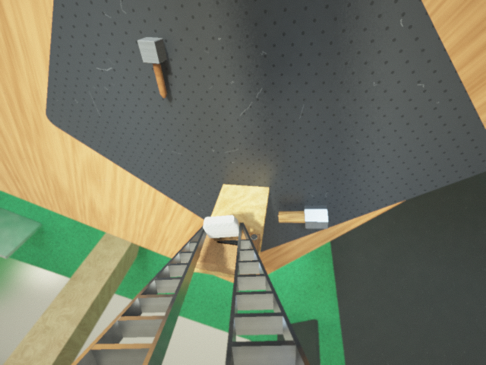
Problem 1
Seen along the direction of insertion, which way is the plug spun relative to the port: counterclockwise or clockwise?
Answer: It's spun counterclockwise.

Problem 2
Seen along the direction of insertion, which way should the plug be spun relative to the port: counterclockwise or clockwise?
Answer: It should be spun clockwise.

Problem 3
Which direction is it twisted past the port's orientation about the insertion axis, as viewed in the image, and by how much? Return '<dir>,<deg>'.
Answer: counterclockwise,11

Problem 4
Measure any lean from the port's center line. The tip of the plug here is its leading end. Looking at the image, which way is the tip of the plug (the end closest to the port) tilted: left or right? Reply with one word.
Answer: right

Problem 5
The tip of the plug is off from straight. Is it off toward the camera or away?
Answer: away

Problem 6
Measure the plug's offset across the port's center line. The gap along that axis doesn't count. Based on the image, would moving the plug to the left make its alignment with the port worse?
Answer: Yes

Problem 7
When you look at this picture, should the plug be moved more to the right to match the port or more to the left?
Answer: right

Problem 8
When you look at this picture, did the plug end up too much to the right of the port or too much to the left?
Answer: left
